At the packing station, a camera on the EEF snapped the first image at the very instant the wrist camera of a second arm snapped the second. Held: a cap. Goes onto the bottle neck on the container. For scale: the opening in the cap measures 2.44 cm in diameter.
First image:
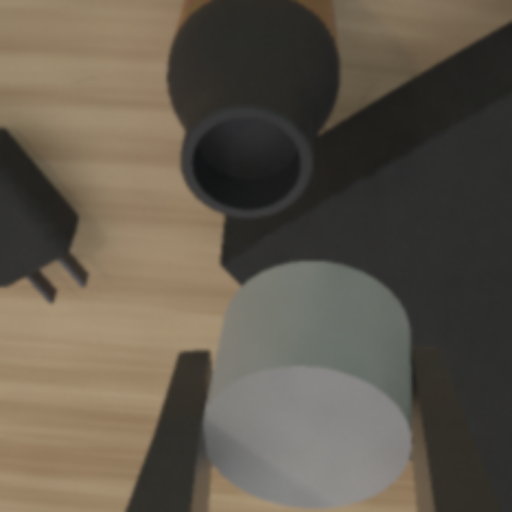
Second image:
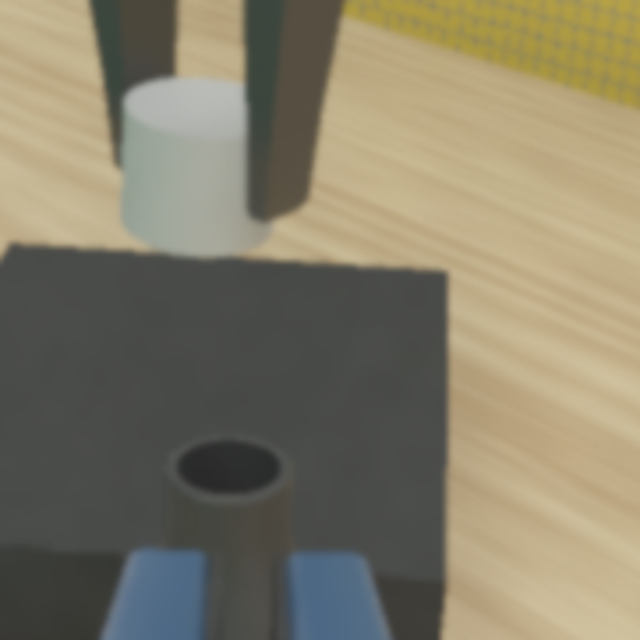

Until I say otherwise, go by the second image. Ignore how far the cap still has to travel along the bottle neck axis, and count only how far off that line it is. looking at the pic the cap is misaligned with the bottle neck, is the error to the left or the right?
to the left
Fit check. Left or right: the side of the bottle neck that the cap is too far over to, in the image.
Left
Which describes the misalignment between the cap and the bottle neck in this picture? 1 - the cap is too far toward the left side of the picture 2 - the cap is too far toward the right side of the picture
1
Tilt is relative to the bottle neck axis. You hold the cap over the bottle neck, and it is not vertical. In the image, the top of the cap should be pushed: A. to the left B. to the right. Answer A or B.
A
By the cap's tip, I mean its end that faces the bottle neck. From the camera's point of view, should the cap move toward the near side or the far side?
Toward the near side.
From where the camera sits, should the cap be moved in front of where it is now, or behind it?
in front
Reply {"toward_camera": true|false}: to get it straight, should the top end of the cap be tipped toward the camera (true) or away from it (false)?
{"toward_camera": false}
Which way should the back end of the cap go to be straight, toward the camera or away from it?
Away from the camera, by 3°.
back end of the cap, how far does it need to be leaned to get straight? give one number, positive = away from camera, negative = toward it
+3°
